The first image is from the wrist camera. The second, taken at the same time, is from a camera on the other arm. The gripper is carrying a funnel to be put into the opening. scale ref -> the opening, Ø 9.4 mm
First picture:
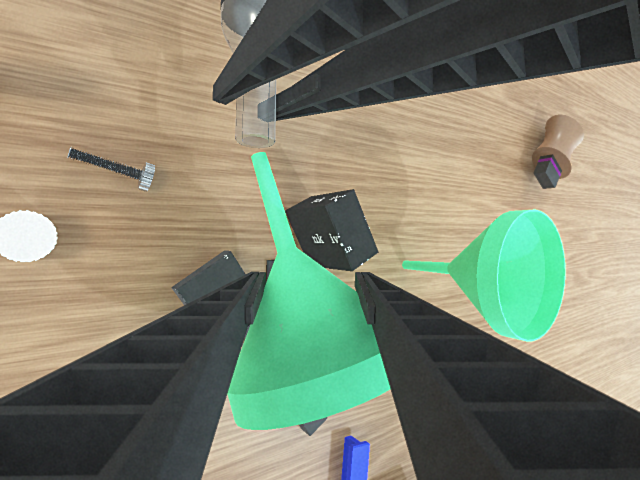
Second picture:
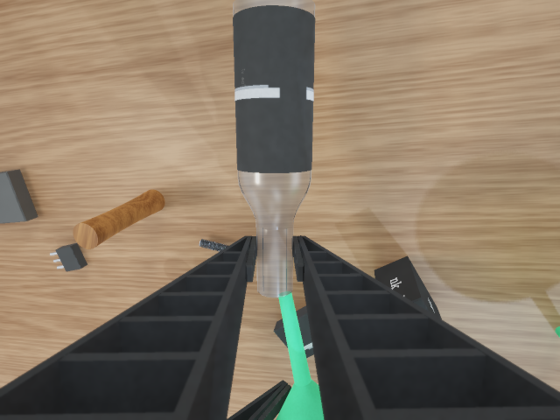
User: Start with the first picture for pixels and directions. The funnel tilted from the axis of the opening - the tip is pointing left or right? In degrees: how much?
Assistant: Left, 17 degrees
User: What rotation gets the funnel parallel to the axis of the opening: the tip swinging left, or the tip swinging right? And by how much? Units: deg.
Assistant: Right, 17 degrees
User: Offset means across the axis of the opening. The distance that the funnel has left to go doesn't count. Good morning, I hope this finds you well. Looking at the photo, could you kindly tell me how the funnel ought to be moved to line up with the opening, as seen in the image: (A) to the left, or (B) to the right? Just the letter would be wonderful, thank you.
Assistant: A
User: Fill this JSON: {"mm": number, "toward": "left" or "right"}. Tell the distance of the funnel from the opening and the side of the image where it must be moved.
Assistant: {"mm": 1.3, "toward": "left"}
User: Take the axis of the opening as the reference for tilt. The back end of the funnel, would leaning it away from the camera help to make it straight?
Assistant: Yes
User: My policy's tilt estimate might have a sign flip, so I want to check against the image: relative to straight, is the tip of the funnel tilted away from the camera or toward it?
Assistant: The tip is tilted away from the camera.
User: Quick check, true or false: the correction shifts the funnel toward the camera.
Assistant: True
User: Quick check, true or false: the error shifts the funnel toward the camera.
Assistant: False
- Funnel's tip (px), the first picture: (258, 155)
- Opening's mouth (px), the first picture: (255, 141)
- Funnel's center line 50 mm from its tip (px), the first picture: (297, 285)
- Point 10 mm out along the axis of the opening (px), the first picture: (254, 168)
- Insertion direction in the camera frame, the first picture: [0.00, -0.99, 0.12]
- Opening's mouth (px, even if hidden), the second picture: (275, 289)
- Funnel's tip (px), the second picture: (284, 293)
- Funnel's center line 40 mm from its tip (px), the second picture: (304, 388)
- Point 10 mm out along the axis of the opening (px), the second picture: (275, 312)
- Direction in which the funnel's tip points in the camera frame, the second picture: [-0.20, -0.98, 0.00]
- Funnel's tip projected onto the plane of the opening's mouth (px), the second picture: (284, 286)
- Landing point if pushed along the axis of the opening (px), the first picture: (258, 146)
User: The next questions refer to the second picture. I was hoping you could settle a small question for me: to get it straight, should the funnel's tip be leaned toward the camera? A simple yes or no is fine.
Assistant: Yes
